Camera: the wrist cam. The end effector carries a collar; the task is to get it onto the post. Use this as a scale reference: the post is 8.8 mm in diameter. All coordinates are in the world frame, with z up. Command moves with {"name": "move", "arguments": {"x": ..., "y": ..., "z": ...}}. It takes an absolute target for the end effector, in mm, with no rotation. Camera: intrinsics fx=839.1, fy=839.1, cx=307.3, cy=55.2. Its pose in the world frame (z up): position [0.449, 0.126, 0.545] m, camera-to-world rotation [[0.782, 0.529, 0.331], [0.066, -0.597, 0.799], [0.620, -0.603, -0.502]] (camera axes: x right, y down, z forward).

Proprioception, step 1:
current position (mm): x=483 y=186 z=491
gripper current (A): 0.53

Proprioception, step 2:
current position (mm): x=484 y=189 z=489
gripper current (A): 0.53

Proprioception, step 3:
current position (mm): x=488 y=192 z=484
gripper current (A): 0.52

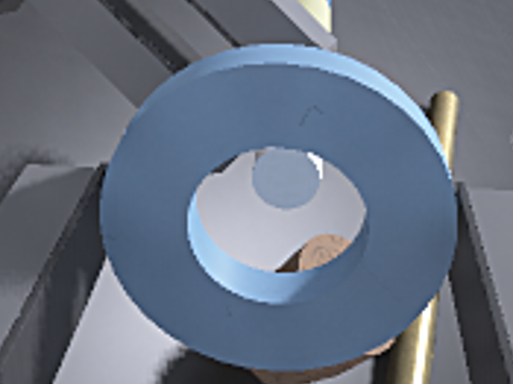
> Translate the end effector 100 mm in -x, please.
{"name": "move", "arguments": {"x": 388, "y": 192, "z": 484}}
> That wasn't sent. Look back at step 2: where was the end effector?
x=484 y=189 z=489
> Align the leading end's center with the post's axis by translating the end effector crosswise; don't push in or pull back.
{"name": "move", "arguments": {"x": 489, "y": 191, "z": 482}}
